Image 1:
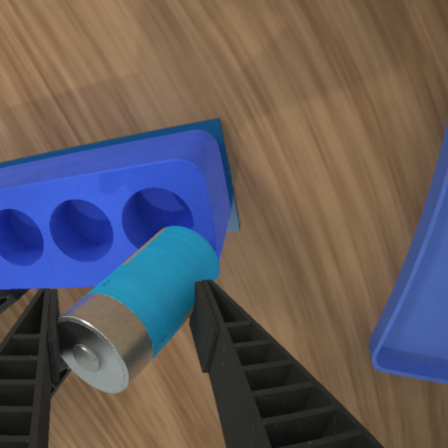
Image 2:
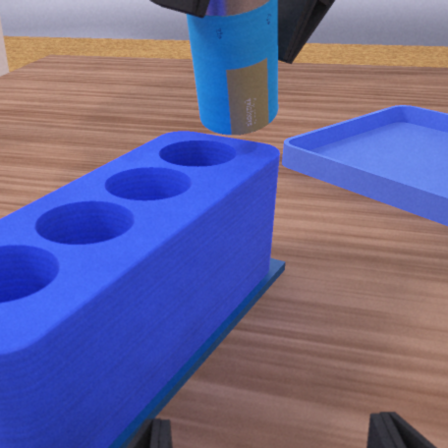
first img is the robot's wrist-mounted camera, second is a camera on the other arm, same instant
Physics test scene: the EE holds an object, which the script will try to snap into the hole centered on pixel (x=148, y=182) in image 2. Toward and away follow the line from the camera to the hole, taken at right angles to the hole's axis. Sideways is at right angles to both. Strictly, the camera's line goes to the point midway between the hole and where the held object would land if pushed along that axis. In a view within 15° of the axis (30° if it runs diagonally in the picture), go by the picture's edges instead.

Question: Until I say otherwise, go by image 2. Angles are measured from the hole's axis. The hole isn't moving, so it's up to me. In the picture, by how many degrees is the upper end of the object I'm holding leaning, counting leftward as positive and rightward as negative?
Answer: 7°
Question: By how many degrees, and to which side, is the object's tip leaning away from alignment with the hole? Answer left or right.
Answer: 7 degrees, right
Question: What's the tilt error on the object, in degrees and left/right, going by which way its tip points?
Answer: 7° right
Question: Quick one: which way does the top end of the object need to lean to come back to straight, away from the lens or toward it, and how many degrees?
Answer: Away from the lens, 19°
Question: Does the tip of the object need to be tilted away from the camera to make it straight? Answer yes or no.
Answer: no
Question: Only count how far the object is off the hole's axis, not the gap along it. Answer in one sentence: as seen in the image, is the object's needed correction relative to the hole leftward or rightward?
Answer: Its needed correction is leftward.
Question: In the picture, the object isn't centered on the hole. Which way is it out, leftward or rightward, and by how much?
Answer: Rightward, 28.5 mm
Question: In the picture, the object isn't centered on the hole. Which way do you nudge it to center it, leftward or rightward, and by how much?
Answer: Leftward, 28.5 mm
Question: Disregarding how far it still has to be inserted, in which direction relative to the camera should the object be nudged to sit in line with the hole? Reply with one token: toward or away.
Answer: toward
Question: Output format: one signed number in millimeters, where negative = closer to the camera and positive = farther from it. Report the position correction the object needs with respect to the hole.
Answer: -31.5
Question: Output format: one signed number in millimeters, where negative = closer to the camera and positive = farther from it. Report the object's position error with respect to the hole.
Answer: 31.5
